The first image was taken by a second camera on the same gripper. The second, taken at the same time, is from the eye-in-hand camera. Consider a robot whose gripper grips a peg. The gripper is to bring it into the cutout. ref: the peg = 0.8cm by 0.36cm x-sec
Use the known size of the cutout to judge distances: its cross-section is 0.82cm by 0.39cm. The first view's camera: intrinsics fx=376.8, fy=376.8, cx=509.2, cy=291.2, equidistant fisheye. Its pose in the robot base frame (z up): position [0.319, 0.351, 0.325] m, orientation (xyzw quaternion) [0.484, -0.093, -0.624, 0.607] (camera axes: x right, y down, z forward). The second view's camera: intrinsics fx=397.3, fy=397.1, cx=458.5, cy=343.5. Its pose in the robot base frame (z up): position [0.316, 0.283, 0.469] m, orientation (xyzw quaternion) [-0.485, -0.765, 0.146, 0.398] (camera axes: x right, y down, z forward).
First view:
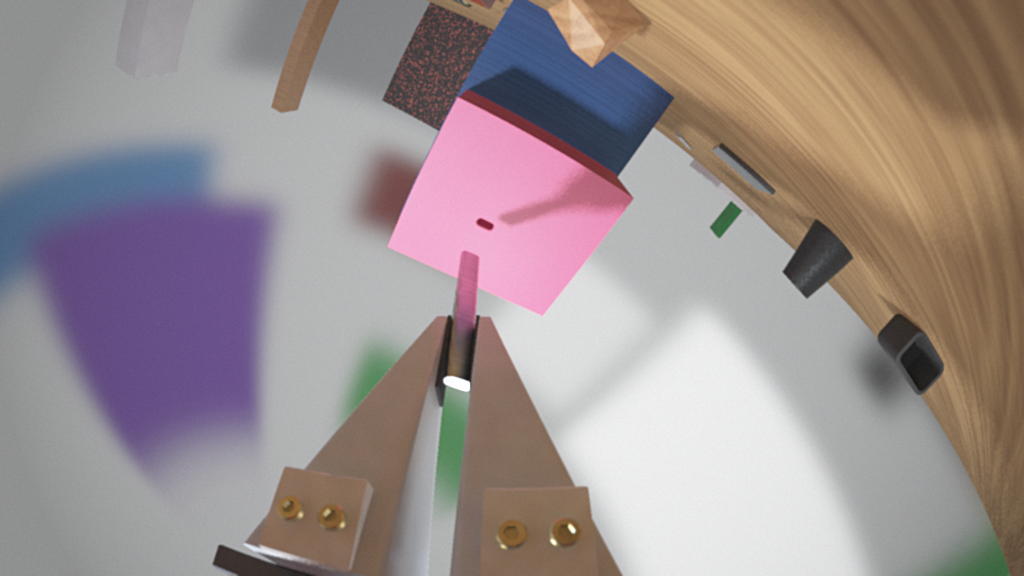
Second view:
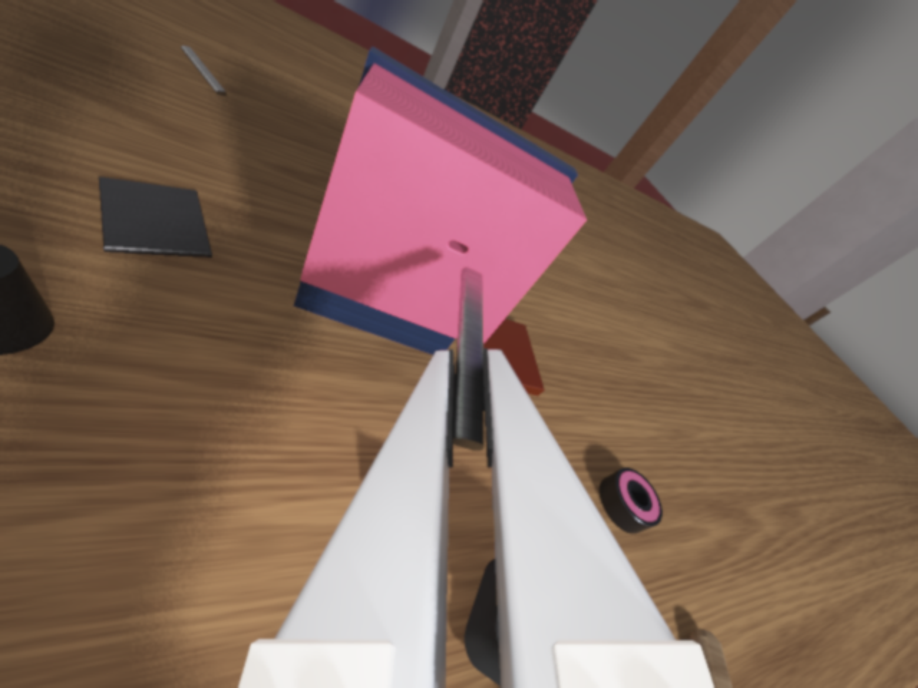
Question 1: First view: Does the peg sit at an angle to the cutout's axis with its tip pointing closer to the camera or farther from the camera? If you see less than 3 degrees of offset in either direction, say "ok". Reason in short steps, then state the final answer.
If it were straight, the peg would be seen about 31° from end-on
It's seen about 31° from end-on
Its tail end leans 31 - 31 = 0°
Final answer: ok
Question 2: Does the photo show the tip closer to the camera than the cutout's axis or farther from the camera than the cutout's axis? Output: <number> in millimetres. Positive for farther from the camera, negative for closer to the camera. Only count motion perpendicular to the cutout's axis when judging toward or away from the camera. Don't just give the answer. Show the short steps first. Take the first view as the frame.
The first view: tip at (470, 256), cutout at (485, 224)
The second view: tip at (471, 274), cutout at (458, 247)
Let g be the gap along the axis, d the offset away from the first view's camera, and s the offset to the right in the first view
s ≈ -4.3 mm
In the first view it looks 13.3 mm out along the axis: 0.44 g + 0.9 d + 0.03 s = 13.3
In the second view it looks 8.6 mm out along the axis: 0.54 g - 0.83 d - 0.11 s = 8.6
Solving: g = 21.7 mm, d = 4.3 mm
Final answer: 4.3
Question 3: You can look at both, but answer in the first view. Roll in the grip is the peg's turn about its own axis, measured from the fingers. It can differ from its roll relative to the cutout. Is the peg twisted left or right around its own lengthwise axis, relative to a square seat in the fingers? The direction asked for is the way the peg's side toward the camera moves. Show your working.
Across its tip, its midline runs from (461, 252) to (479, 260)
Square in the fingers, that would run from (460, 256) to (480, 256)
So it's rolled about 29° right
Final answer: right
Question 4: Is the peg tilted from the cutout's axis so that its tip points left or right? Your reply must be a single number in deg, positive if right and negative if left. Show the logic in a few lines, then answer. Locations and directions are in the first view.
Tip at (470, 256)
50 mm back along its center line: (461, 346)
If it were straight, that would be at (455, 345)
The difference has a component of 5.6 px right
At about 3.43 px/mm, that's 5.6 / 3.43 = 1.6 mm
Its tail end leans asin(1.6 / 50) = 2° that way, so its tip points left
Final answer: -2
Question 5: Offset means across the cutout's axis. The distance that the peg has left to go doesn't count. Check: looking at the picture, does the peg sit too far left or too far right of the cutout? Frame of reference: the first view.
Too far left
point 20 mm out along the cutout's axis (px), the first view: (482, 246)
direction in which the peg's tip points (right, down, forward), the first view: [-0.03, -0.60, 0.80]
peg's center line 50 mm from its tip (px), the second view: (469, 393)
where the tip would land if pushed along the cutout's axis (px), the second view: (470, 239)
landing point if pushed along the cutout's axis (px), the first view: (474, 231)
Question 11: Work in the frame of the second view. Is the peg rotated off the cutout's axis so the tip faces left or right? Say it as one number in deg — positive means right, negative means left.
2
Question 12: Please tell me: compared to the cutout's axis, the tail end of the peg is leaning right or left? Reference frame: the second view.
left
